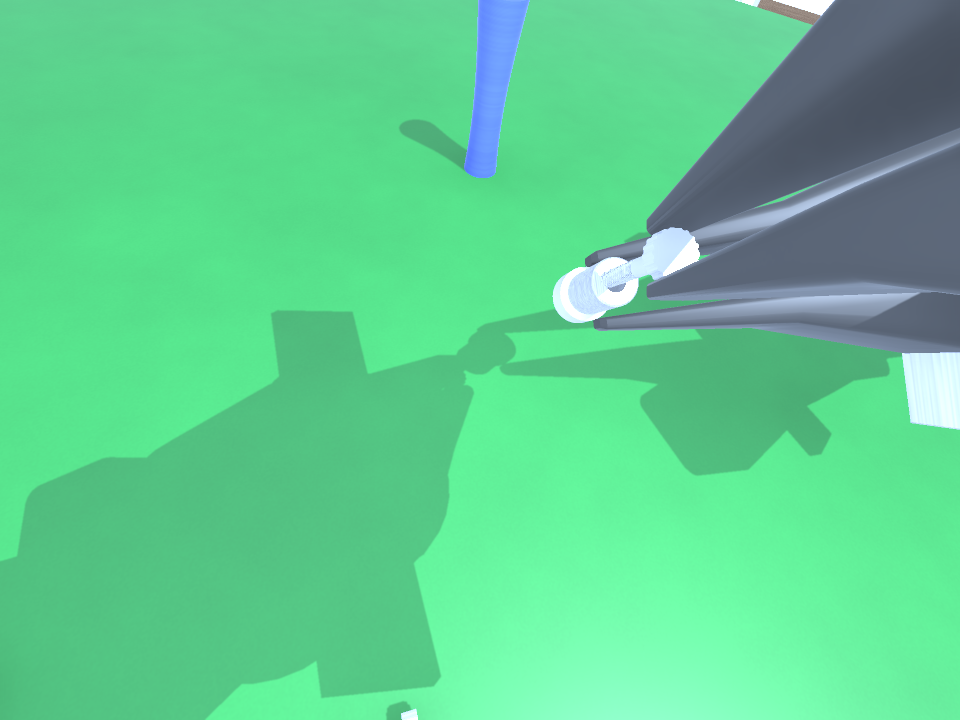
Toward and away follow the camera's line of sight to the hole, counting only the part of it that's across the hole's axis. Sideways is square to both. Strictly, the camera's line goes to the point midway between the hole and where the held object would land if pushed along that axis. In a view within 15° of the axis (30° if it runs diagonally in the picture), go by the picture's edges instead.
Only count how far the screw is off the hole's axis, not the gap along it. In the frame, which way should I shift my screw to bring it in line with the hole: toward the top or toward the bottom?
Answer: bottom
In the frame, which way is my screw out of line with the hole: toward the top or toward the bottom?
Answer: top
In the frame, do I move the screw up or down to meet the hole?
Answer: down
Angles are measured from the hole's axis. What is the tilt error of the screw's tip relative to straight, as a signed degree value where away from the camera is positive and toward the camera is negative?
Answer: -3°
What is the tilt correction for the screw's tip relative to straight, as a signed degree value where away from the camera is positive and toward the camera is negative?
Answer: +3°
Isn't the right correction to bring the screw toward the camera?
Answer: No
